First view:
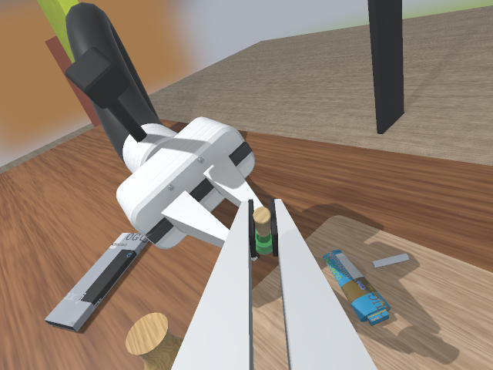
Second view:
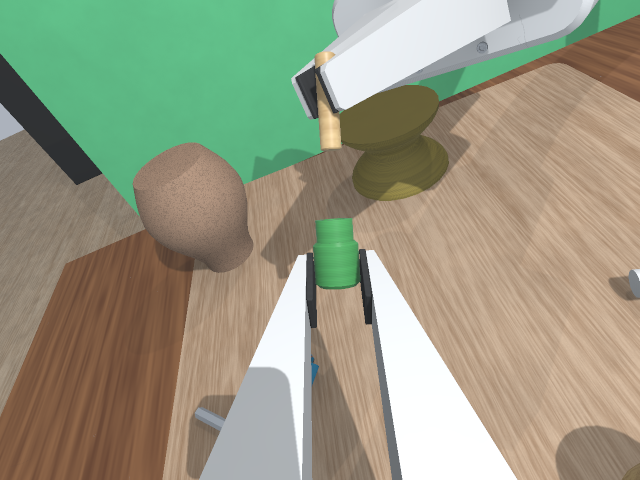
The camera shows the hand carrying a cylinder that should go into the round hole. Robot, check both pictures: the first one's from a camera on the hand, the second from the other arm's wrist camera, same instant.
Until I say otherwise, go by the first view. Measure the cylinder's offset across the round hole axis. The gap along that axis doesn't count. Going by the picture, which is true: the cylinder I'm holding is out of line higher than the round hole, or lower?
lower

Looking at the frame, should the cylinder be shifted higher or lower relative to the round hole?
Higher

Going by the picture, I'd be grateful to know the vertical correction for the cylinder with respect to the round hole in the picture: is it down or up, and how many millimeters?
Up, 1.2 mm
